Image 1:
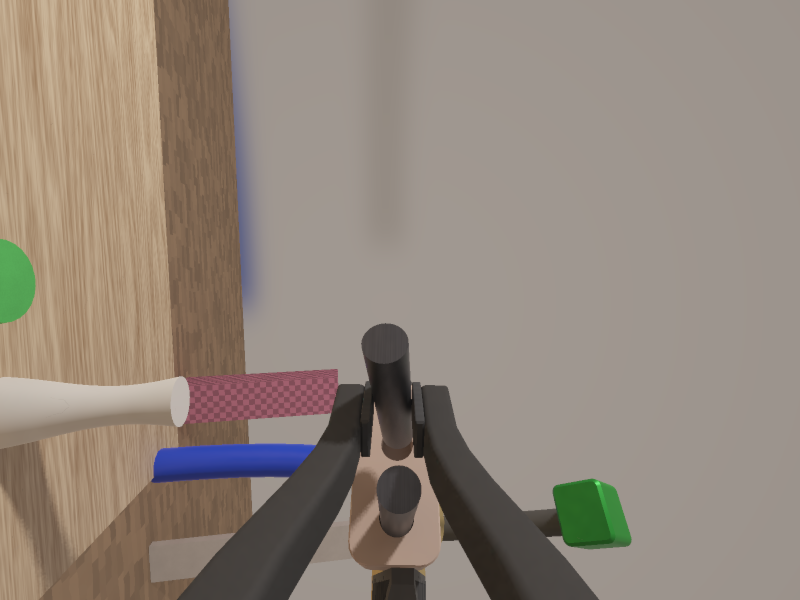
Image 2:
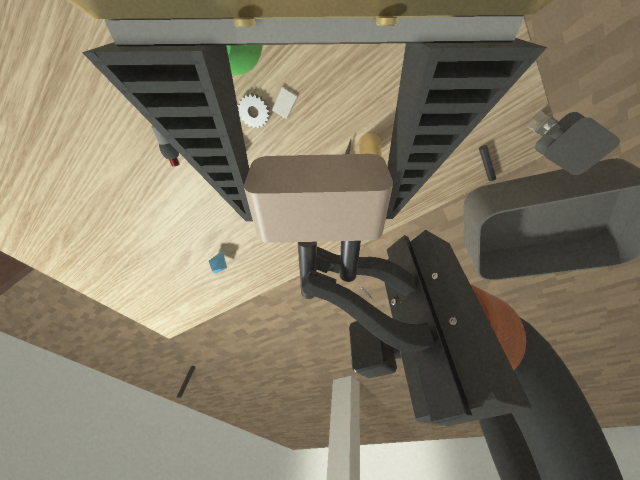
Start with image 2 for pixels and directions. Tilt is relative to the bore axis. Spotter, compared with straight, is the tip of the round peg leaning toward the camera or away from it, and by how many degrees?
Toward the camera, 4°
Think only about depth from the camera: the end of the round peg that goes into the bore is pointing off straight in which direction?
Toward the camera
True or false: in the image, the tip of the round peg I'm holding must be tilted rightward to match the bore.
False
